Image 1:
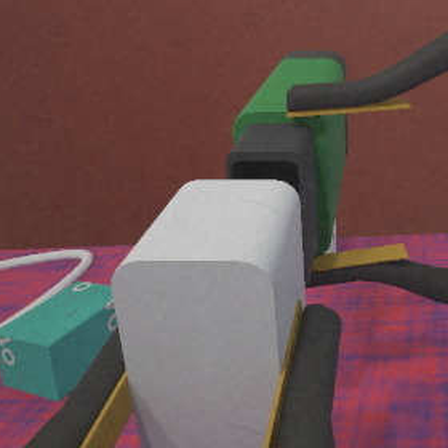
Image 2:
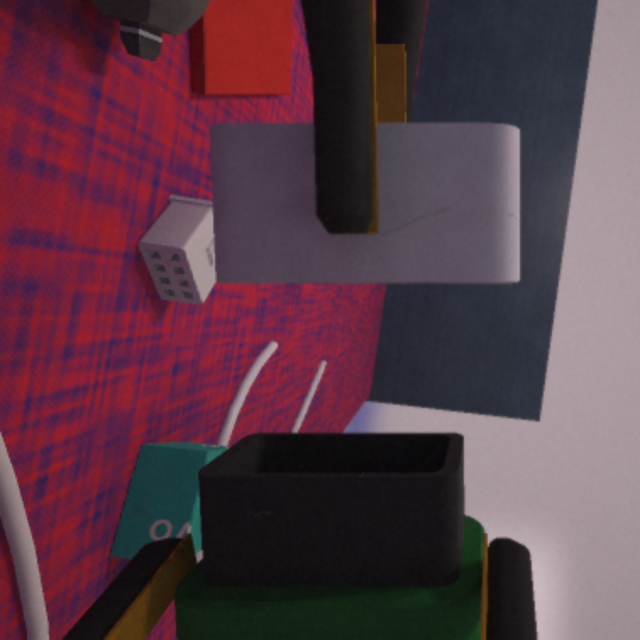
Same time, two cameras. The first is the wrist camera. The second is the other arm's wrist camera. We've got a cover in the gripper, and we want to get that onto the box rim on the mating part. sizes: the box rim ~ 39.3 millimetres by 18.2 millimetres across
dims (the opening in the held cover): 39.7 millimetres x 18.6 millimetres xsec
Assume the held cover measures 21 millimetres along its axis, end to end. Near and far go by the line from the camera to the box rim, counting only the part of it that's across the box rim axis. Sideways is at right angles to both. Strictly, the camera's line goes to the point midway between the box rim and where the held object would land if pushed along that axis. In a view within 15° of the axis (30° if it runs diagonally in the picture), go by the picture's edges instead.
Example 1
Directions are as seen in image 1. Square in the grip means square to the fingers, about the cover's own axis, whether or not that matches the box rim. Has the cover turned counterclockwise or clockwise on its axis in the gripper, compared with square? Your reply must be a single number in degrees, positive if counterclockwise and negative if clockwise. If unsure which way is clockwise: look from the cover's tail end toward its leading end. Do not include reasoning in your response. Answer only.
0
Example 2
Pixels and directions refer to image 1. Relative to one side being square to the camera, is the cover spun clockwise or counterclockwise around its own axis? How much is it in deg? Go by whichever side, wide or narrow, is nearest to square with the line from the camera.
Counterclockwise, 22 degrees
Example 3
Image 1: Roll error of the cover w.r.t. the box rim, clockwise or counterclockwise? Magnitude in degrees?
0 degrees
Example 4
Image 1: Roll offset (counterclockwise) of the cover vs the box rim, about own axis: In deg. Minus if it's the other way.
0
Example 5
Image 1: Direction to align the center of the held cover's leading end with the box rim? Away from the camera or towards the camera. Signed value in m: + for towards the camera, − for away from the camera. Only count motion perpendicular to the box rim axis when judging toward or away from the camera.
-0.0081
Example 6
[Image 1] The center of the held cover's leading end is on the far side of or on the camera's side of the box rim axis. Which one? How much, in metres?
Camera's side, 0.0081 m
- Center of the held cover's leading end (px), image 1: (246, 283)
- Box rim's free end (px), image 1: (268, 225)
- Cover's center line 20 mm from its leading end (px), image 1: (207, 382)
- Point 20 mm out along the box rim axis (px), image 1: (245, 283)
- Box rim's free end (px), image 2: (342, 452)
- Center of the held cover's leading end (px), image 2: (380, 279)
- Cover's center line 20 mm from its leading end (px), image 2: (377, 147)
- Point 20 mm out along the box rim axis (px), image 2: (339, 332)
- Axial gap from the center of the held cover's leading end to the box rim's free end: 0.0287 m
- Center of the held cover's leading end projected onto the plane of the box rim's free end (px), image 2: (383, 460)
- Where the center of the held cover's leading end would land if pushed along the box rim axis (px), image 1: (279, 198)
